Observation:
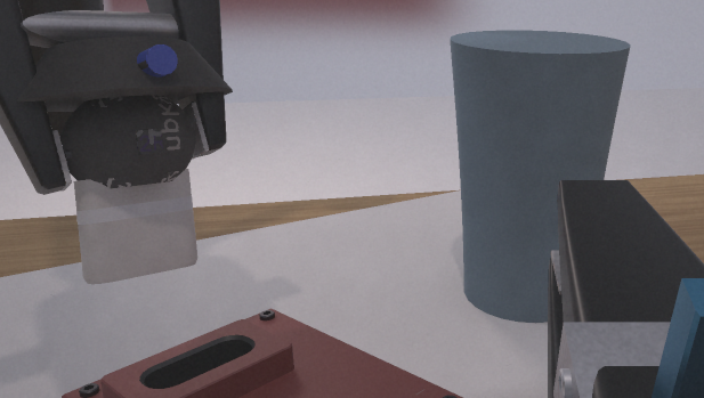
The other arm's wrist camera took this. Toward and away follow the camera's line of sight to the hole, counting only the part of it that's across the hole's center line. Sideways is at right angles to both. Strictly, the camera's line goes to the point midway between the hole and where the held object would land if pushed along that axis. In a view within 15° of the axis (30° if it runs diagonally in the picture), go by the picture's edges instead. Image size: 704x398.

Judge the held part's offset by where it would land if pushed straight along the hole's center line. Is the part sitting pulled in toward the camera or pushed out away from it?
Pushed out away from the camera, 9 mm.
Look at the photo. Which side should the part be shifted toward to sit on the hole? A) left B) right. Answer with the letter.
B
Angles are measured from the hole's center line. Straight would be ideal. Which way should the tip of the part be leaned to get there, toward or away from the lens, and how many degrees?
Away from the lens, 12.6°
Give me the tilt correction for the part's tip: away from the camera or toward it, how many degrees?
Away from the camera, 12.6°
